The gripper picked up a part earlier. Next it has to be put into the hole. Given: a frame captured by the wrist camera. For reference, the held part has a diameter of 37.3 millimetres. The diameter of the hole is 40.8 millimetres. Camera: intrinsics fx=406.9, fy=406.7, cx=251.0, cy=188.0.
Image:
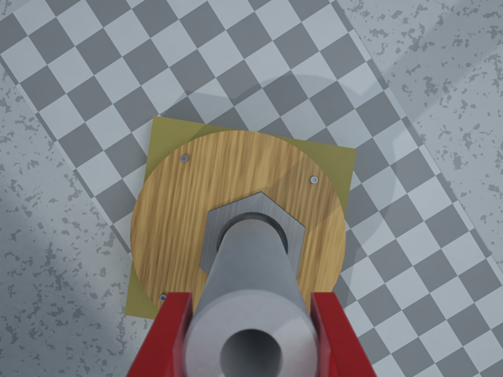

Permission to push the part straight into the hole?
Yes. It's lined up and straight, so push it straight in.
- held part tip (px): [251, 249]
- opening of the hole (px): [252, 247]
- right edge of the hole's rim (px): [284, 247]
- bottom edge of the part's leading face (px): [251, 280]
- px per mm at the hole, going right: 1.6
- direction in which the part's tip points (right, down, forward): [0.00, -0.06, 1.00]
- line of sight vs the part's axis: 12 deg
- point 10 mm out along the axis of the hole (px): [252, 251]
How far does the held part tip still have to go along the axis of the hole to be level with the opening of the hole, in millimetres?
Unclear from nearly end-on: about 0 to 19 mm. A side view would settle it.
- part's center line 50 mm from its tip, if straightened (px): [251, 272]
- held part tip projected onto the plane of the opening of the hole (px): [251, 246]
